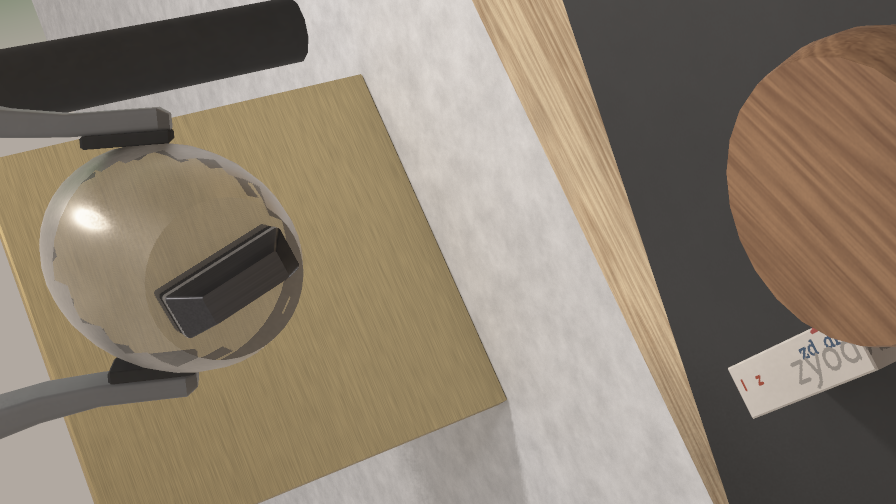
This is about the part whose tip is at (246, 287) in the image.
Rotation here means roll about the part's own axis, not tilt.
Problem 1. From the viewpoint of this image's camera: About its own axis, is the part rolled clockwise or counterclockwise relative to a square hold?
Counterclockwise
